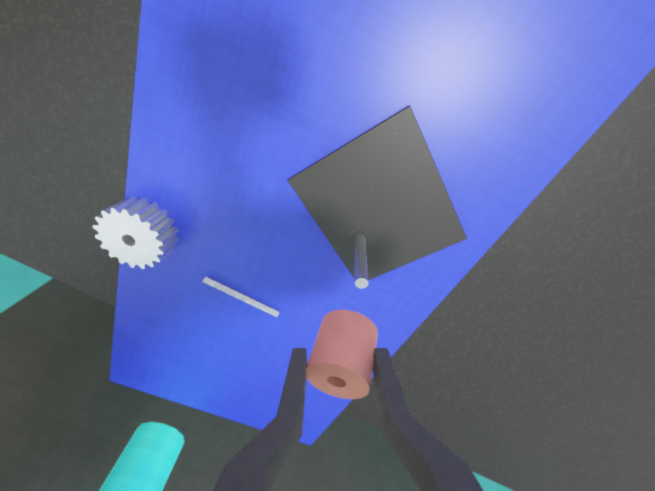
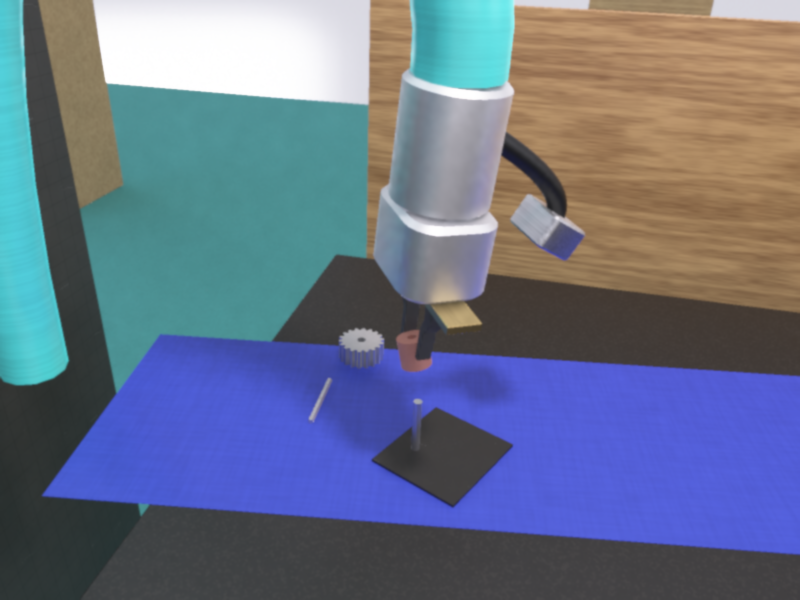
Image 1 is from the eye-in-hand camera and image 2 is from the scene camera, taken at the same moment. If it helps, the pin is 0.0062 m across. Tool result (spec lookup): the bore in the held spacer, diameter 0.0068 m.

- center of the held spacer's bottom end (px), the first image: (349, 328)
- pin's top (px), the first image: (361, 283)
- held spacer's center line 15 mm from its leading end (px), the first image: (340, 363)
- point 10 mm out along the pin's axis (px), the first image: (362, 297)
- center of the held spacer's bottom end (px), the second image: (416, 364)
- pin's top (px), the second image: (418, 401)
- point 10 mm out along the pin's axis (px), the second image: (418, 390)
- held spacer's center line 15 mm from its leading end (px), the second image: (413, 345)
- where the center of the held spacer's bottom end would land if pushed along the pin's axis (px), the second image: (414, 397)
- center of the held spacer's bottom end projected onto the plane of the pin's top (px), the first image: (350, 283)

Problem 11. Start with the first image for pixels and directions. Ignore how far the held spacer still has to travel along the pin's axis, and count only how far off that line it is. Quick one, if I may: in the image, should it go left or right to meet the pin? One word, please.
right

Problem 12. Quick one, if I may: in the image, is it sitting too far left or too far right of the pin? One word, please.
left

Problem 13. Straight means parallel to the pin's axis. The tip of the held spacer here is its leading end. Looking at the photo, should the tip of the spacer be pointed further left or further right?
It should be pointed further left.

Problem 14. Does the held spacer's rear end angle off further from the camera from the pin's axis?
yes

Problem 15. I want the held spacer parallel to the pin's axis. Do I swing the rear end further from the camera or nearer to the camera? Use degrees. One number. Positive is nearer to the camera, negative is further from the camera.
8

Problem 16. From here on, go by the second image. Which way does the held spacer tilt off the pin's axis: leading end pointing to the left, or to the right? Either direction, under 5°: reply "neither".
right
